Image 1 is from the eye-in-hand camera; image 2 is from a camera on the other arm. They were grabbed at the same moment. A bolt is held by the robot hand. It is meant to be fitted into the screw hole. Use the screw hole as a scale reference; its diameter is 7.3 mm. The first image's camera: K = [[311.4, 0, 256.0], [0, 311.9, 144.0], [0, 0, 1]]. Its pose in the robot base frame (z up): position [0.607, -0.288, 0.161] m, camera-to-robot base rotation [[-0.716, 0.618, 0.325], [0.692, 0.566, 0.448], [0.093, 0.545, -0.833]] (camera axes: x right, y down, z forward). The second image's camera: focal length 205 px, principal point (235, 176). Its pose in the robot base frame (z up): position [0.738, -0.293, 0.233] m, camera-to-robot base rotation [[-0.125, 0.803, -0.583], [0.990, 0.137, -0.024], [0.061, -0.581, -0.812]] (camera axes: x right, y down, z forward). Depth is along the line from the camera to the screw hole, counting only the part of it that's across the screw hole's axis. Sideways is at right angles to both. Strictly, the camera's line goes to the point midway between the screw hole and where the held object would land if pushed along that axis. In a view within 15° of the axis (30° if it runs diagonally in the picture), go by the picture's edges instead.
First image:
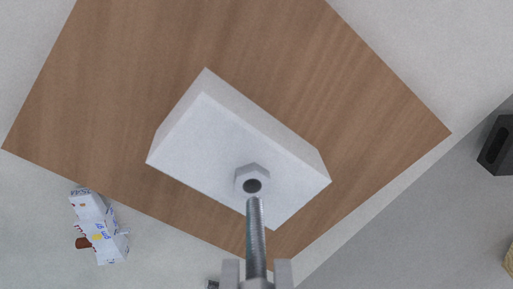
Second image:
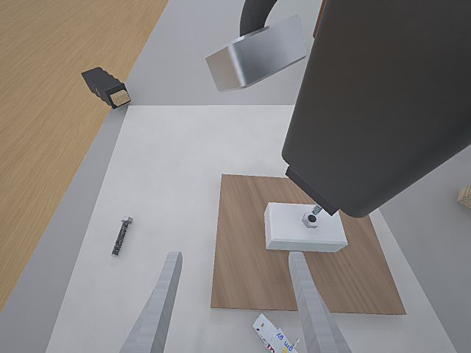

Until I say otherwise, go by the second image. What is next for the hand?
Swing the bolt's back end 4.2° away from the viewer, pivoting on its tip. Move the bolt 2 mm to the right. Then slide it straight in.
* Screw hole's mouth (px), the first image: (252, 186)
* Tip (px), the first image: (254, 201)
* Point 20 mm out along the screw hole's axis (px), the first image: (257, 227)
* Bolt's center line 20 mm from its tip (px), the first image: (255, 250)
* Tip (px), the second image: (314, 211)
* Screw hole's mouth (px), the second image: (312, 218)
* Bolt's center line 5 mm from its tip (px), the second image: (316, 209)
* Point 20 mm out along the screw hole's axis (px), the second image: (321, 207)
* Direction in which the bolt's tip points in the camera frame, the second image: [-0.02, 0.53, 0.85]
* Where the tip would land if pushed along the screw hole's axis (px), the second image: (310, 216)
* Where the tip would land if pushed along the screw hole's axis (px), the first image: (252, 182)

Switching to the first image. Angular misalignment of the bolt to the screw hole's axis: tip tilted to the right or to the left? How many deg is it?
4.2° right

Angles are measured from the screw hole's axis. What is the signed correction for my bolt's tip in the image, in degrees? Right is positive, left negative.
-4.2°
